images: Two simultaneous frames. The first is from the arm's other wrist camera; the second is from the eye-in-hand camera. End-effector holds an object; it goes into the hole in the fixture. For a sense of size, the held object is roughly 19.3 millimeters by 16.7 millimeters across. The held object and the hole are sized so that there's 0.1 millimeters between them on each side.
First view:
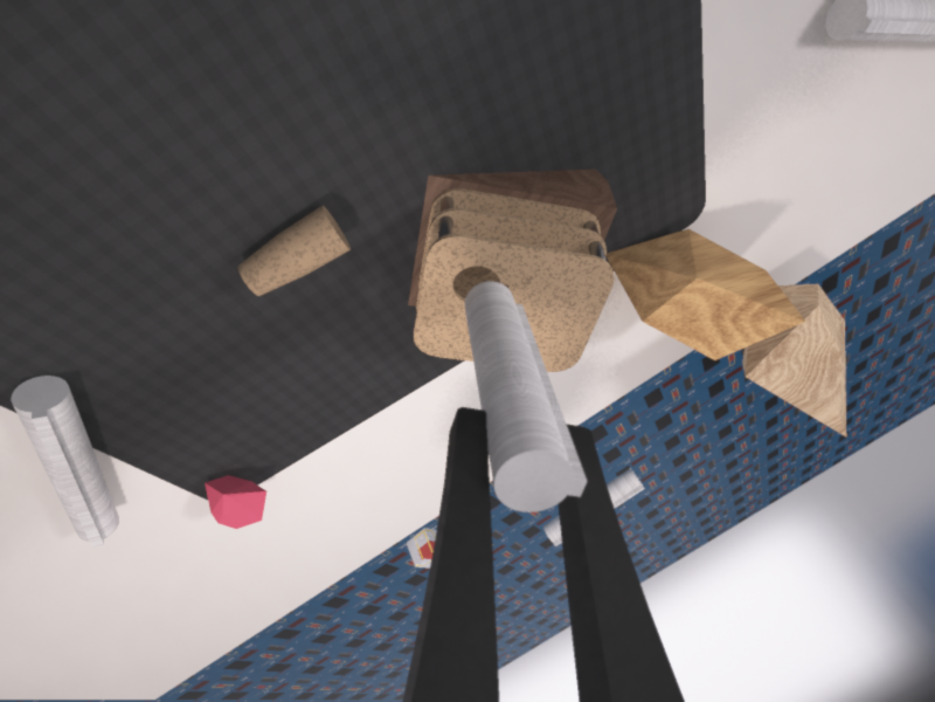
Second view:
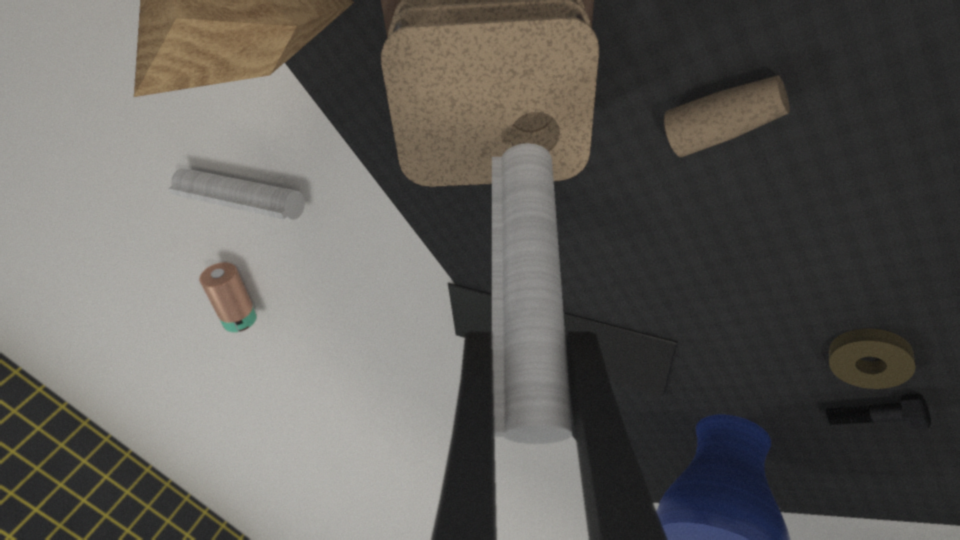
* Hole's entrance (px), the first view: [476, 285]
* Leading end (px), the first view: [489, 304]
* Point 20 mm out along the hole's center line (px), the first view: [477, 323]
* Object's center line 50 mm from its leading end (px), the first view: [509, 384]
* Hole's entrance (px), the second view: [534, 134]
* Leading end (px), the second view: [526, 162]
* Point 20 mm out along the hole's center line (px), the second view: [539, 167]
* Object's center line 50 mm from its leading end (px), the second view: [531, 297]
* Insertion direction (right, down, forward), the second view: [0.00, -0.68, 0.73]
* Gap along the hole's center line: 12.5 mm
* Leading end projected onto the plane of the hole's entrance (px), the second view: [523, 142]
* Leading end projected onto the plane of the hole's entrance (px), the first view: [488, 281]
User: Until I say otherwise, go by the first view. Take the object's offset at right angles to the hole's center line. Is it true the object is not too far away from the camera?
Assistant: Yes
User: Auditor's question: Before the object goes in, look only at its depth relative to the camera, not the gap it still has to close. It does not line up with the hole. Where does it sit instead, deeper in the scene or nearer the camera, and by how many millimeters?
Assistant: Nearer the camera, 1.6 mm
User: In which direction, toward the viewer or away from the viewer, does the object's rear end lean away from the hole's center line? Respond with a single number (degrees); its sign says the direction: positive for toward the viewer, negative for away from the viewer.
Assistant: 15
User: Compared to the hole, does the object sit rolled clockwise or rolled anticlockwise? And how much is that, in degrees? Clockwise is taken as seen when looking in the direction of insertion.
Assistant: Clockwise, 3°
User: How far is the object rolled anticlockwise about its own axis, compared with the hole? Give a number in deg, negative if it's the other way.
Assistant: -3
